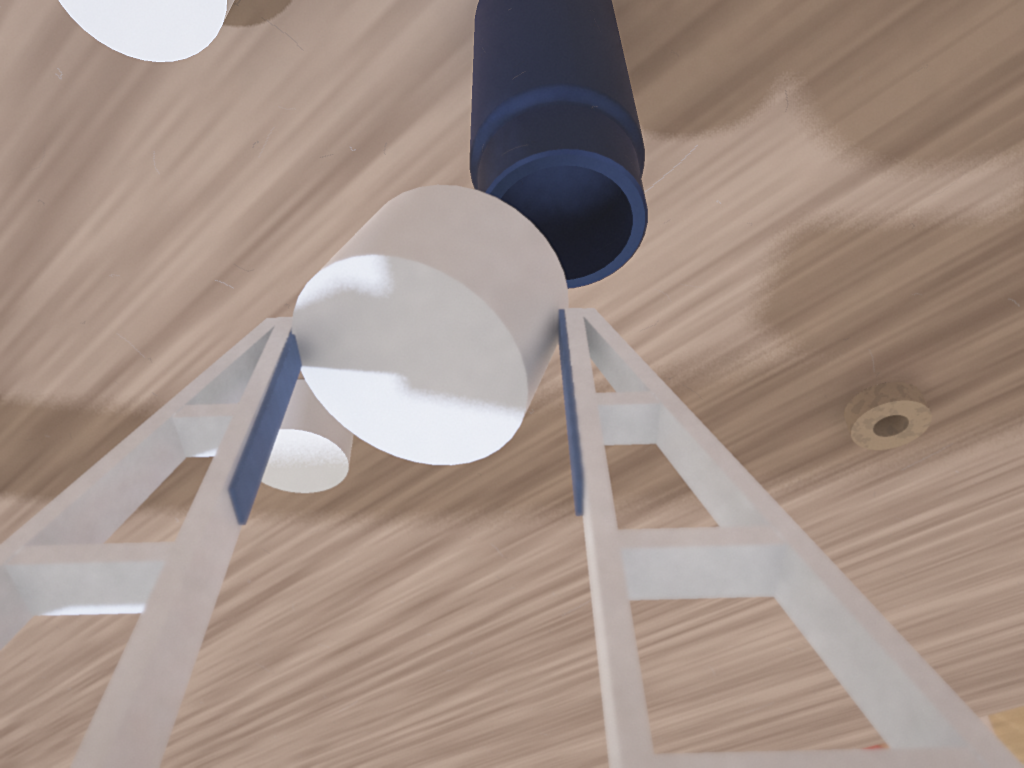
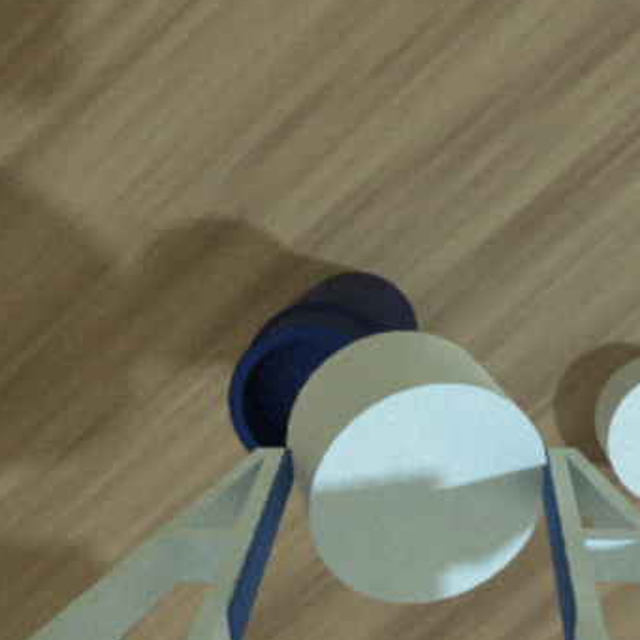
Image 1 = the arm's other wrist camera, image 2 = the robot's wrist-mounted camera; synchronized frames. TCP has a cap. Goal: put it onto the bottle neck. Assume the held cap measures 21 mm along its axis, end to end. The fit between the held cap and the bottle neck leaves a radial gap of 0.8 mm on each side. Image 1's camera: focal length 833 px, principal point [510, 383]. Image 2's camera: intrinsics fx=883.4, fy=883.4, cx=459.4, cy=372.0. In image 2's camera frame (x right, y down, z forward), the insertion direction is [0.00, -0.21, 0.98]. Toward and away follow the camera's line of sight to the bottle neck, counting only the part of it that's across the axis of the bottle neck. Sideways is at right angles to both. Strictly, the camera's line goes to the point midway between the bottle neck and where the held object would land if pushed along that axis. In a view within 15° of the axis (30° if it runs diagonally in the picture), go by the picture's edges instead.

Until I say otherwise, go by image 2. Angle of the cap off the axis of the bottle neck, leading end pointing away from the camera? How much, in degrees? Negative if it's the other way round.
-1.2
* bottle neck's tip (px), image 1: [562, 226]
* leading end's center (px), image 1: [461, 288]
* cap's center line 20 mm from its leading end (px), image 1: [408, 365]
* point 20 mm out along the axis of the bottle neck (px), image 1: [570, 311]
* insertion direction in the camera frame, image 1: [-0.01, -0.73, 0.68]
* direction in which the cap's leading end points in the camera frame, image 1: [0.30, -0.58, 0.75]
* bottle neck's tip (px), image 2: [308, 404]
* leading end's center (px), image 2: [395, 431]
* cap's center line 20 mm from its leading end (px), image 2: [431, 496]
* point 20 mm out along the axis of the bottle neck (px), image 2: [285, 438]
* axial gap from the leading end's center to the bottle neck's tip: 15 mm
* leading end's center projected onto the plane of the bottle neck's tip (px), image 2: [401, 407]
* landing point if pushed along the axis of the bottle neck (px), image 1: [464, 227]
